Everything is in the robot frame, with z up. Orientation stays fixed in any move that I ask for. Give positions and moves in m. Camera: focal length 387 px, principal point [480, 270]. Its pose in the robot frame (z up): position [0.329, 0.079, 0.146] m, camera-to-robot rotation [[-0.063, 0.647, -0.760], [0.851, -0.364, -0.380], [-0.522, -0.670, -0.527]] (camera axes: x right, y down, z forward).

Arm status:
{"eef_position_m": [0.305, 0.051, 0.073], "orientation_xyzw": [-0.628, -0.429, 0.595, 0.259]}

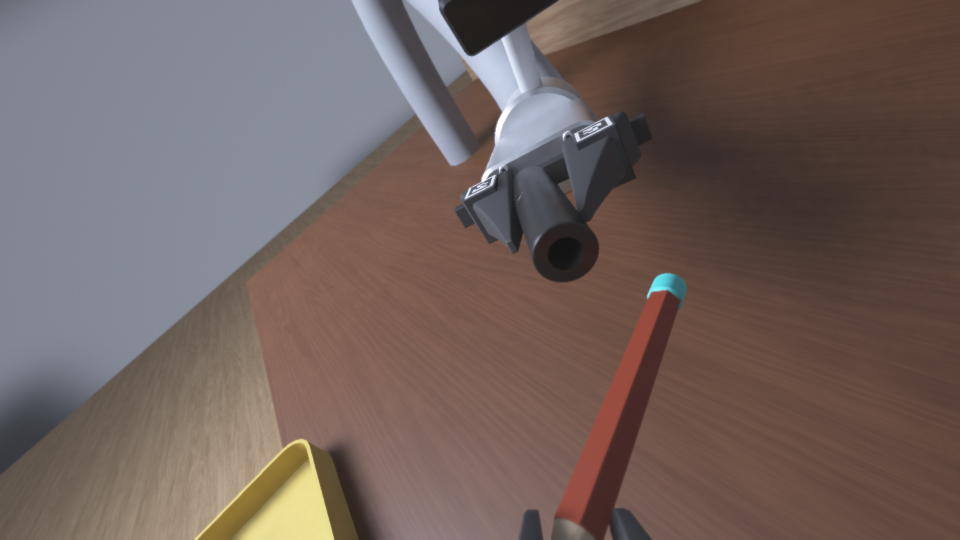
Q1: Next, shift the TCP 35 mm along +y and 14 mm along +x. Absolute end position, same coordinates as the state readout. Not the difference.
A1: [0.319, 0.086, 0.073]
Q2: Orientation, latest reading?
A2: [-0.628, -0.429, 0.595, 0.259]
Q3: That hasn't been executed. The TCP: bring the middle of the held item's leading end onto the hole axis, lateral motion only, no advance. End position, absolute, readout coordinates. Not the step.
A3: [0.305, 0.028, 0.099]
